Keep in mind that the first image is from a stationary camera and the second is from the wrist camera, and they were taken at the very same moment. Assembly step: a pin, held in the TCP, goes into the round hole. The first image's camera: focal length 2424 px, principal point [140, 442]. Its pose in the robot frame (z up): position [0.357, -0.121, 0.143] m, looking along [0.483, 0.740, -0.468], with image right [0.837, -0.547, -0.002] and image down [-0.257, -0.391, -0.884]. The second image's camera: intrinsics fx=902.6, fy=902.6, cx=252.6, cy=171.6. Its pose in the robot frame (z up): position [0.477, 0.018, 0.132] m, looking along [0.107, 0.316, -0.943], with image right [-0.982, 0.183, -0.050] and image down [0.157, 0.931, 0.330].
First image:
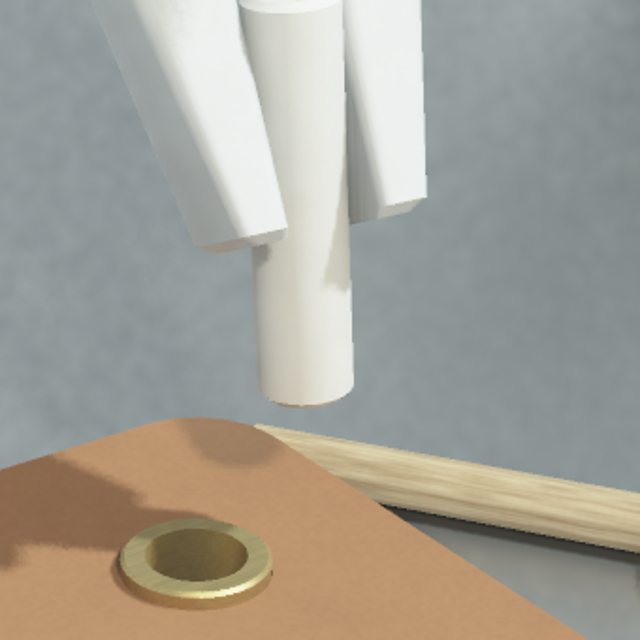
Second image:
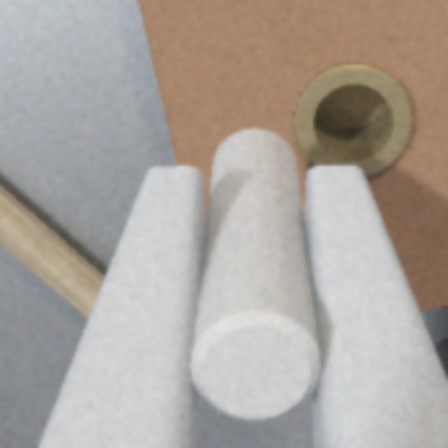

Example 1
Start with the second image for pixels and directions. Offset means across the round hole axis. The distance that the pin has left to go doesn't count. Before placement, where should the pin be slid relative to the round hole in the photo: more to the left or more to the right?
It should be slid more to the right.
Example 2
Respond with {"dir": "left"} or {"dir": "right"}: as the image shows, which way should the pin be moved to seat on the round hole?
{"dir": "right"}
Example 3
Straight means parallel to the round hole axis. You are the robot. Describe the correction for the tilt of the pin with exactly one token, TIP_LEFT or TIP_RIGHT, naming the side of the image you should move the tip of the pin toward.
TIP_RIGHT
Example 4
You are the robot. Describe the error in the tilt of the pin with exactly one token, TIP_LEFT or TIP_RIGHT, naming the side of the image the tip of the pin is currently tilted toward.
TIP_LEFT
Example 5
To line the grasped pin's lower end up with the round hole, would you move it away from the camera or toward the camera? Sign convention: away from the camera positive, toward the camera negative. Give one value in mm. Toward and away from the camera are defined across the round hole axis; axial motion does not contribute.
-0.2
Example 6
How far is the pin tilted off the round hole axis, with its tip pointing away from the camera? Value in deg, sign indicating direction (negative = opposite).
-3
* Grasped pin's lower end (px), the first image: [305, 391]
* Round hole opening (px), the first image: [196, 554]
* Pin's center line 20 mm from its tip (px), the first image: [298, 201]
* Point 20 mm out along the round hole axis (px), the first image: [198, 374]
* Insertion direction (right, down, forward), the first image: [0.00, 0.88, 0.47]
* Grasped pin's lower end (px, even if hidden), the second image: [254, 165]
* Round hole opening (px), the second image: [353, 123]
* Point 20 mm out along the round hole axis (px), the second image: [363, 174]
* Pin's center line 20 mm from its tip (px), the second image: [255, 244]
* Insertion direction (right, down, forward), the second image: [0.05, -0.33, 0.94]
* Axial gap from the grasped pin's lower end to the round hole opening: 15.6 mm
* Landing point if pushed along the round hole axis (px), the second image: [260, 126]
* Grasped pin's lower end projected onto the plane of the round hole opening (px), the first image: [301, 528]
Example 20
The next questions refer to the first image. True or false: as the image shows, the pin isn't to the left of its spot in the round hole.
True
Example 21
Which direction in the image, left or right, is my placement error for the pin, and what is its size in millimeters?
Right, 10.5 mm
